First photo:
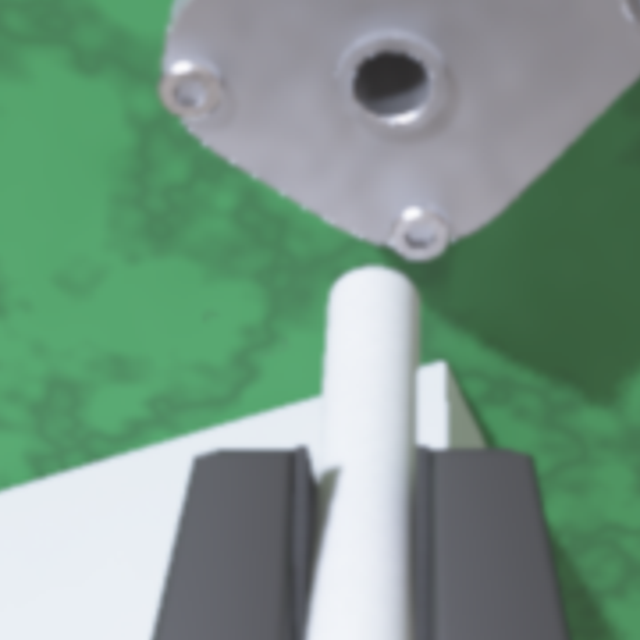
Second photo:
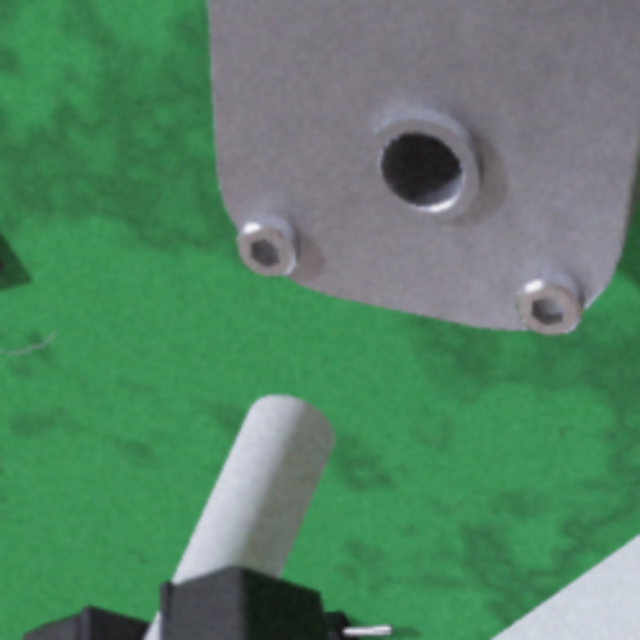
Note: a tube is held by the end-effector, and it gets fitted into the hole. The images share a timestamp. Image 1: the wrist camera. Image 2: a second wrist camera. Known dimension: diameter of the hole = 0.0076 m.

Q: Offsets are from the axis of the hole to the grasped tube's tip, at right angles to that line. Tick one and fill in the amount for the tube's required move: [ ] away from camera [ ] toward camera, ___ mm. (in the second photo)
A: Toward camera, 0.7 mm
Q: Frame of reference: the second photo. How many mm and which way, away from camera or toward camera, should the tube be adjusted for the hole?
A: 0.7 mm toward the camera.
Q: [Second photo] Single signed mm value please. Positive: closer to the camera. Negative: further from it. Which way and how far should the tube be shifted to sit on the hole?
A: 0.7
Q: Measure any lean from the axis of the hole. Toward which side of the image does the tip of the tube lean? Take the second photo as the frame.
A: Left
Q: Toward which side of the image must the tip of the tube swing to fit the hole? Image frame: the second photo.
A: Right
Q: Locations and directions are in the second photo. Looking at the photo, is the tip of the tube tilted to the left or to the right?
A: To the left.
